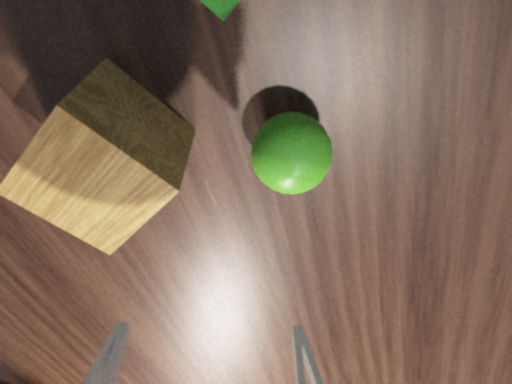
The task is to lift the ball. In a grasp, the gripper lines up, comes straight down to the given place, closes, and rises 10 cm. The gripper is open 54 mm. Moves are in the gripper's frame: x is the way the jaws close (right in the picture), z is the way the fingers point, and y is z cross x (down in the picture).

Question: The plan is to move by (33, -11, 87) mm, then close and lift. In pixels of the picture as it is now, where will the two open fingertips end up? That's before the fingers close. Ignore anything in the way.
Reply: (237, 160) and (343, 163)

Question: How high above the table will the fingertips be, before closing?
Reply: 20 mm

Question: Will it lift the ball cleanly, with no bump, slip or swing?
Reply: Yes.
